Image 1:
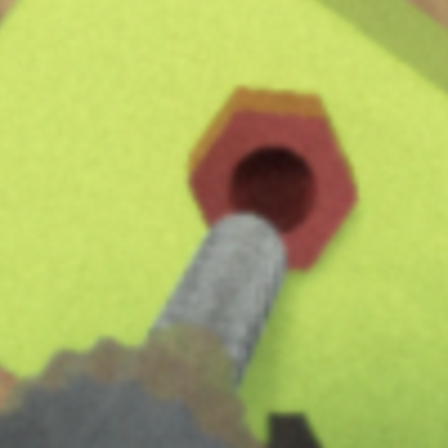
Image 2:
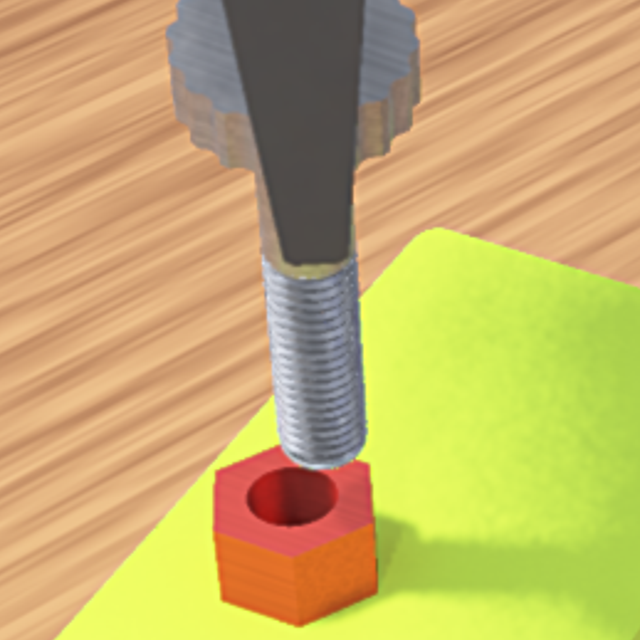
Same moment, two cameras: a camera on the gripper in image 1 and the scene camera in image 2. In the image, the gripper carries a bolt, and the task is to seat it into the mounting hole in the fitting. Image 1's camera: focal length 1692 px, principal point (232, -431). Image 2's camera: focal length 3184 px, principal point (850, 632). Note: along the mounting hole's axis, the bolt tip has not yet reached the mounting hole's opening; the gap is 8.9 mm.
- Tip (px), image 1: (243, 257)
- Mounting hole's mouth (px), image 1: (272, 190)
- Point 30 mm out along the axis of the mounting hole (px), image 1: (282, 314)
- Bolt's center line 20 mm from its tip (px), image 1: (198, 348)
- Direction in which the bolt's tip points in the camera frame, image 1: [0.18, 0.05, 0.98]
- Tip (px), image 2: (323, 438)
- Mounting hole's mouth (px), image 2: (292, 496)
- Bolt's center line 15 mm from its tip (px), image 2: (314, 325)
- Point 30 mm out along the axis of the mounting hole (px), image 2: (265, 230)
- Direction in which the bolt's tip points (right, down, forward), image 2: [-0.08, 0.59, 0.80]
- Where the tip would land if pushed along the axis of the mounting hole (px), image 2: (330, 512)
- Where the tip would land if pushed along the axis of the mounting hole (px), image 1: (243, 224)

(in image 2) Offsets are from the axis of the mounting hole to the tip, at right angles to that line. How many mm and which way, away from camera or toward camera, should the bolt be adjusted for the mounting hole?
2.7 mm away from the camera.

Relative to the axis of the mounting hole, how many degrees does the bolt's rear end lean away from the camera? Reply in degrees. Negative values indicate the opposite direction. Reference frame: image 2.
-10
